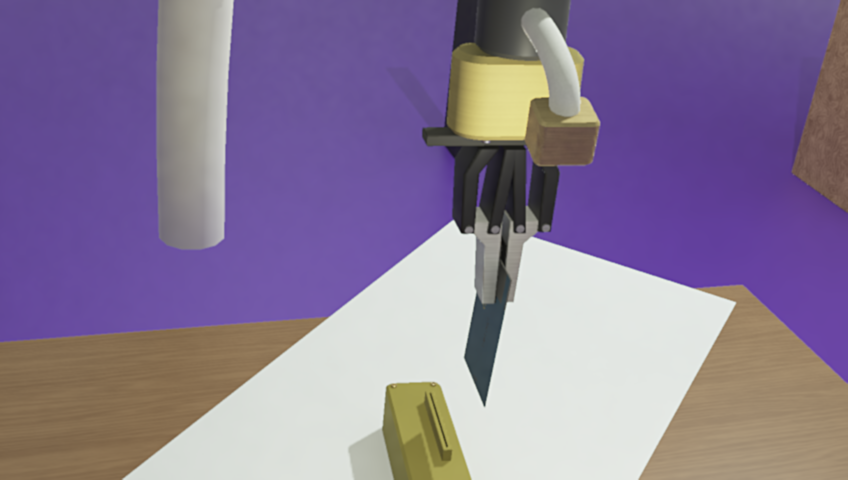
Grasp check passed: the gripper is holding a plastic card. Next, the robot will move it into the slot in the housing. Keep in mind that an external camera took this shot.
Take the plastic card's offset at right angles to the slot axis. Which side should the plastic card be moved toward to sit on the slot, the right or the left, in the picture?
left
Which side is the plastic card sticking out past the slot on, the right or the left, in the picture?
right
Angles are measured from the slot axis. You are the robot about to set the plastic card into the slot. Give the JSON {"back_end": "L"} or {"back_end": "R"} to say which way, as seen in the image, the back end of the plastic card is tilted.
{"back_end": "R"}
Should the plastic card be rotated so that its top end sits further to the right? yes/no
no
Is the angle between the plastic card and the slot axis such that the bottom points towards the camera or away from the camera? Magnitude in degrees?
3 deg towards
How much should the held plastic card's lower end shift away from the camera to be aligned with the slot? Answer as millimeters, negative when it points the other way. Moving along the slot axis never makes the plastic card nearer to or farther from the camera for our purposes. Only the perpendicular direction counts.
0.3
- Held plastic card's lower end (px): (473, 381)
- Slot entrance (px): (438, 418)
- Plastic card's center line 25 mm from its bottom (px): (480, 347)
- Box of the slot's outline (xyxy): [429, 393, 448, 446]
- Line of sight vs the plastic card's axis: 58 deg
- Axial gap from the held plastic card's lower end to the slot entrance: 32.0 mm
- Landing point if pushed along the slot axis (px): (468, 423)
